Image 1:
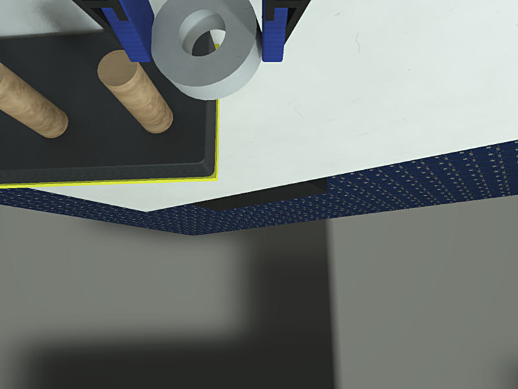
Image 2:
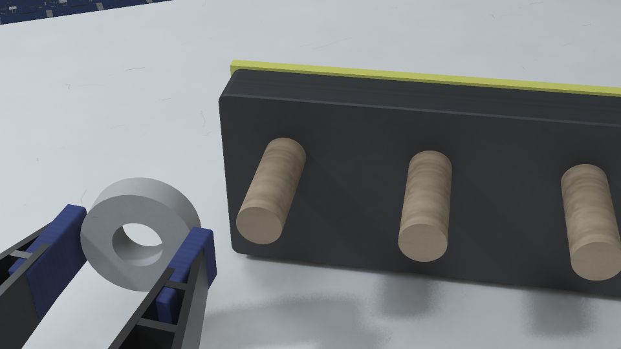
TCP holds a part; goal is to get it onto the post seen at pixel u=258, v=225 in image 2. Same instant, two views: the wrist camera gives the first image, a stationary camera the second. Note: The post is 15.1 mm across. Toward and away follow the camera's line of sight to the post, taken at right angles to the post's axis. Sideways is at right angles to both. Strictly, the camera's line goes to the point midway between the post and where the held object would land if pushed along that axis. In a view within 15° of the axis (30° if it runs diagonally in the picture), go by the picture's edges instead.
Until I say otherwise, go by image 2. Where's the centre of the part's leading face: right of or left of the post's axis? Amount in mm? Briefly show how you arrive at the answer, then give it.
Leading end at [146, 225], post at [258, 225]
Gap along the axis ≈ 3.9 mm
Pushed straight on, it lands at [150, 218]
Its miss has a component of 100.8 px left
Scale that way ≈ 3.11 px/mm
Offset = 100.8 / 3.11 = 32.4 mm
Final answer: left, 32.4 mm
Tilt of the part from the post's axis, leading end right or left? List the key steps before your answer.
Leading end at [146, 225]
10 mm back along its center line: [138, 242]
If it were straight, that would be at [135, 245]
The difference has a component of 1.8 px right
At about 3.24 px/mm, that's 1.8 / 3.24 = 0.6 mm
Its tail end leans asin(0.6 / 10) = 3° that way, so its leading end points left
Final answer: left
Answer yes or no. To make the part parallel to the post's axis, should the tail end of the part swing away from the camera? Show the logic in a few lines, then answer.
If it were straight, the part would be seen about 44° from end-on
It's seen about 35° from end-on
Its tail end leans 44 - 35 = 9° towards the camera, so its leading end points away from the camera
Final answer: yes
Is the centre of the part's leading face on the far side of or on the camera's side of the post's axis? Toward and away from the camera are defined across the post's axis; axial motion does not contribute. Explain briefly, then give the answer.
Image 2: leading end at [146, 225], post at [258, 225]
Image 1: leading end at [213, 50], post at [117, 67]
Let g be the gap along the axis, d the offset away from image 2's camera, and s the offset to the right in image 2
s ≈ -32.4 mm
In image 2 it looks 12.7 mm out along the axis: 0.66 g + 0.75 d + 0.07 s = 12.7
In image 1 it looks 29.7 mm across the axis (right is positive): 0.89 d - 0.46 s = 29.7
Solving: g = 3.8 mm, d = 16.6 mm
Final answer: far side
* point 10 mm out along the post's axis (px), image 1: [103, 50]
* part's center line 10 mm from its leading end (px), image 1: [203, 35]
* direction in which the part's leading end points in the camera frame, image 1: [0.21, 0.13, 0.97]
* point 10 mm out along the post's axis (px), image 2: [251, 245]
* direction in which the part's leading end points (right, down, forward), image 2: [0.07, -0.47, 0.88]
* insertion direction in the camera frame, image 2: [0.18, -0.56, 0.81]
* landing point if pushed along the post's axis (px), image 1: [215, 57]
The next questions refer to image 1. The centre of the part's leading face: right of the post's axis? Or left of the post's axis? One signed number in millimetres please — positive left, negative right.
-32.7
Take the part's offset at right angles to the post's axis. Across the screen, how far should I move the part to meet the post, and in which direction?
32.7 mm to the left
